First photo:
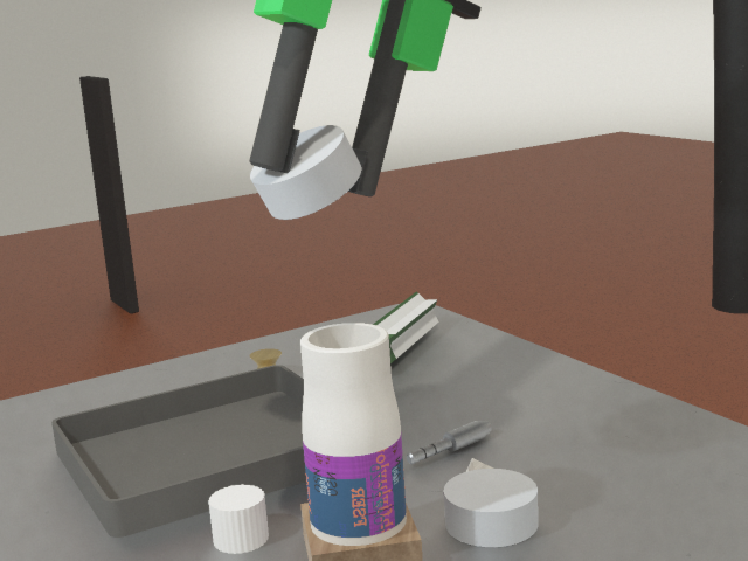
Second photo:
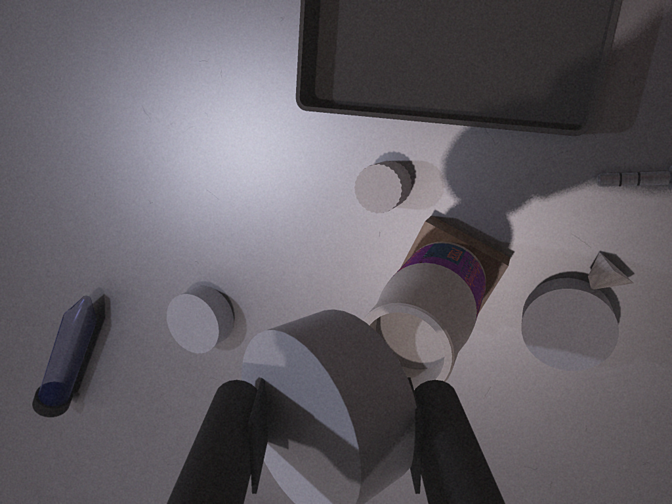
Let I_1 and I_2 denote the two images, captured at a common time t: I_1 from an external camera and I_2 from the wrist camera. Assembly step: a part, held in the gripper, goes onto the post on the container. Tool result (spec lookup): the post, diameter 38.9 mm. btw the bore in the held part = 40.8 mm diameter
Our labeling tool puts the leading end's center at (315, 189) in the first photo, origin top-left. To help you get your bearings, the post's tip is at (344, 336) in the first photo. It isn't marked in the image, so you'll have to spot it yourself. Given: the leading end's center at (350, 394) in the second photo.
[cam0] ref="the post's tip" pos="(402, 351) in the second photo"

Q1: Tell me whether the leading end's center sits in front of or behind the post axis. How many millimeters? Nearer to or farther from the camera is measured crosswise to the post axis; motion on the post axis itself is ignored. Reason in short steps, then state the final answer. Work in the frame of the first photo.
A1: The first photo: leading end at (315, 189), post at (344, 336)
The second photo: leading end at (350, 394), post at (402, 351)
Let g be the gap along the axis, d the offset away from the first photo's camera, and s the offset to the right in the first photo
s ≈ -7.4 mm
In the first photo it looks 65.1 mm out along the axis: 0.95 g + 0.32 d = 65.1
In the second photo it looks 16.2 mm out along the axis: 0.5 g - 0.86 d + 0.08 s = 16.2
Solving: g = 62.8 mm, d = 17.0 mm
So: 17.0 mm behind
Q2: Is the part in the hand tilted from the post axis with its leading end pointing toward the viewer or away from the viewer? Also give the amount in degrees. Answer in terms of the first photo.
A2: 14° away
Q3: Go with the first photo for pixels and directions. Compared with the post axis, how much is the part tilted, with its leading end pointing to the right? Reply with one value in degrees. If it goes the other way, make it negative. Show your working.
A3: Leading end at (315, 189)
10 mm back along its center line: (305, 170)
If it were straight, that would be at (313, 166)
The difference has a component of 8.7 px to the left
At about 2.31 px/mm, that's 8.7 / 2.31 = 3.8 mm
Its back end leans asin(3.8 / 10) = 22° that way, so its leading end points to the right
So: 22
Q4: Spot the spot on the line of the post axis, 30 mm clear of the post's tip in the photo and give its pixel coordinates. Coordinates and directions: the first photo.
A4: (339, 270)
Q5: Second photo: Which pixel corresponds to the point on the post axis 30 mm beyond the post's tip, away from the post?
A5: (379, 390)
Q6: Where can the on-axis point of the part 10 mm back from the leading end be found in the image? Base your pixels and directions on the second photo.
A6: (320, 409)
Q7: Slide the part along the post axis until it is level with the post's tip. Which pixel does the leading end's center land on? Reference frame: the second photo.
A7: (409, 307)
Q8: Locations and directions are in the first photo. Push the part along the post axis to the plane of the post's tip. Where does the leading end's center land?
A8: (326, 325)
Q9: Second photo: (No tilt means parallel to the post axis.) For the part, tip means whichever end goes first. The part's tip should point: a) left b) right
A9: a
